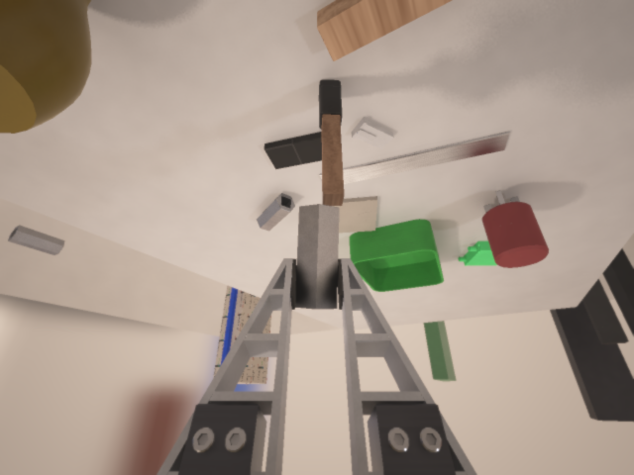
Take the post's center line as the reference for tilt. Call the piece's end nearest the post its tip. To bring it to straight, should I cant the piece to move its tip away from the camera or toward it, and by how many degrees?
Tip away from the camera, 20°
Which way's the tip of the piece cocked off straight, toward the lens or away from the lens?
Toward
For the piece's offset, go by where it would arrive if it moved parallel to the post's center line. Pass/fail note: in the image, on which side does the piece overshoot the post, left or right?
Left
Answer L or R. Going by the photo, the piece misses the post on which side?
L
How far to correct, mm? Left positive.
-6 mm
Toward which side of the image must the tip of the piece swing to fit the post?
Left
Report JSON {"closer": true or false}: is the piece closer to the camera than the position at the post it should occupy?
{"closer": true}
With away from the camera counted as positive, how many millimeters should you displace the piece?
3 mm
